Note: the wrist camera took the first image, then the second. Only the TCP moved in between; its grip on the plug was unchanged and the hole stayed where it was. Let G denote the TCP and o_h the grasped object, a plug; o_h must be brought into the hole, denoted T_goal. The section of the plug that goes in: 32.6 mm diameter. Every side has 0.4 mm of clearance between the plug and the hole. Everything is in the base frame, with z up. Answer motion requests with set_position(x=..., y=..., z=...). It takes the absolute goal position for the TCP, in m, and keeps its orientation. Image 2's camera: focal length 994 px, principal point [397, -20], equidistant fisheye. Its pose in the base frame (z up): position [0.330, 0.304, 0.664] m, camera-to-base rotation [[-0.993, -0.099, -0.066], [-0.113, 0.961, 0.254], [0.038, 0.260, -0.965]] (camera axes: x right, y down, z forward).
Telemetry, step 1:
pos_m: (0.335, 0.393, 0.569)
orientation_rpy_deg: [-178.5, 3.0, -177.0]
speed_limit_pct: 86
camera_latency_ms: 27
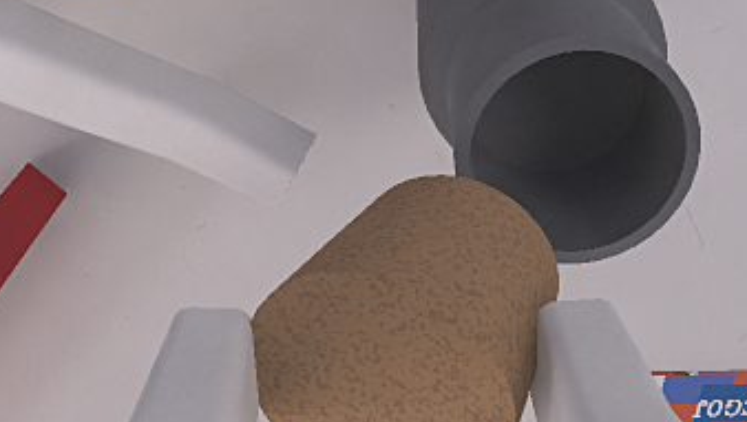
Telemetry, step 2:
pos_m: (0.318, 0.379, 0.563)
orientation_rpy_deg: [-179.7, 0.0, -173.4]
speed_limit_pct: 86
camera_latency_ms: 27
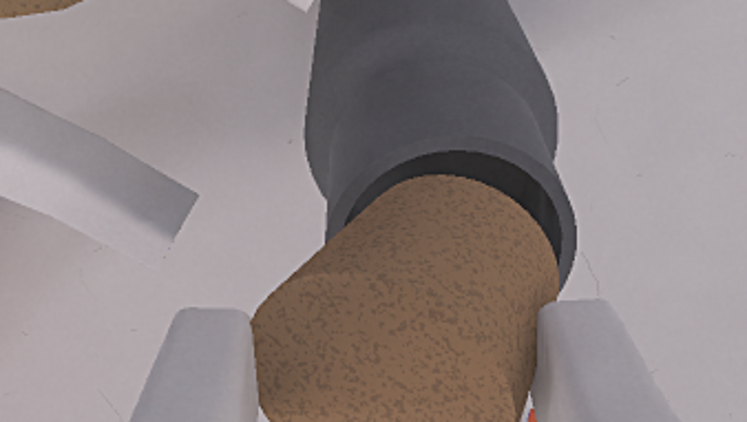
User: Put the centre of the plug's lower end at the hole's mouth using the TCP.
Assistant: set_position(x=0.318, y=0.380, z=0.556)
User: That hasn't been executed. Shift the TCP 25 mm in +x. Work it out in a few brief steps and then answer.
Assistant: Now at (0.318, 0.379, 0.563)
Move by (0.025, 0.000, 0.000)
x: 0.318 + 0.025 = 0.343
y: 0.379 + 0.000 = 0.379
z: 0.563 + 0.000 = 0.563
=> set_position(x=0.343, y=0.379, z=0.563)
